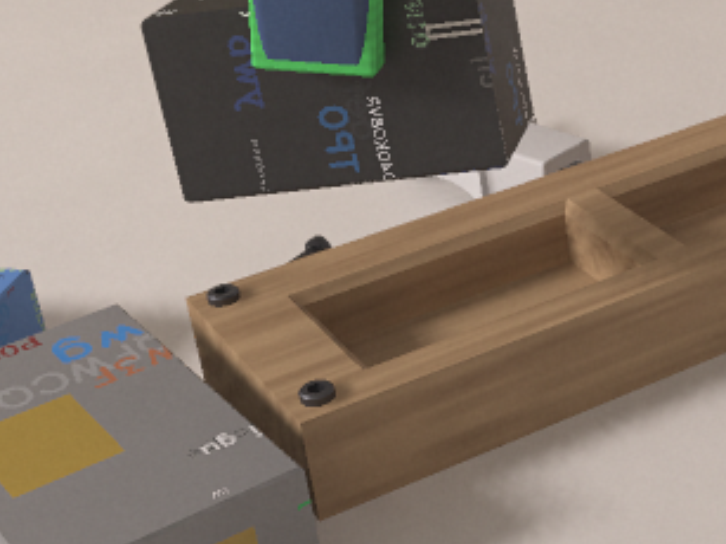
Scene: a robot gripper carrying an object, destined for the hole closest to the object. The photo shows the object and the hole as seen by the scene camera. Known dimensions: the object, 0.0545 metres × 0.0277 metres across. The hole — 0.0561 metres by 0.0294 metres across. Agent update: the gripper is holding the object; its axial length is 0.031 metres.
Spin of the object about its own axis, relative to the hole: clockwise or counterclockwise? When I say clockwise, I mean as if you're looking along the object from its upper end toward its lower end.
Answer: Clockwise

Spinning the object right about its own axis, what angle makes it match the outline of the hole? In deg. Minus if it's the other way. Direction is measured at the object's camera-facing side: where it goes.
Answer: 38

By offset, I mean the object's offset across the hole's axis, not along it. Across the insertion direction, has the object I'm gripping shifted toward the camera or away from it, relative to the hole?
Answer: It has shifted toward the camera.

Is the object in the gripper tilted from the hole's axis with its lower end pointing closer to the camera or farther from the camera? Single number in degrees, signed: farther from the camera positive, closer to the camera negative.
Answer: -8

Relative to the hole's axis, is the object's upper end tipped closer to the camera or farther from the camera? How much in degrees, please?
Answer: 8° farther

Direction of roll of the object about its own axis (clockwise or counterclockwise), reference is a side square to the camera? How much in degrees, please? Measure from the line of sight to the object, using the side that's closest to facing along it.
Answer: 17° clockwise

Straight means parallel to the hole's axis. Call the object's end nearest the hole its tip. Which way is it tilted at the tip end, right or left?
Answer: right

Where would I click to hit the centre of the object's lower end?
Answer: (365, 160)

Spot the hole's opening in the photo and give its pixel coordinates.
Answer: (473, 277)

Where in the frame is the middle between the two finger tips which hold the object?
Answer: (344, 32)

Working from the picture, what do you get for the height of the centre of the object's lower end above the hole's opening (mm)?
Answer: 31.3

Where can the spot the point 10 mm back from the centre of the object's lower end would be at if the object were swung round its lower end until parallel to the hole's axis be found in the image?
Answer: (356, 106)

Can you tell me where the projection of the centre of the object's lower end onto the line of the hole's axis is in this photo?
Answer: (451, 122)

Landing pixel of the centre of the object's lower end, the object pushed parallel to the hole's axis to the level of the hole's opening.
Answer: (392, 318)
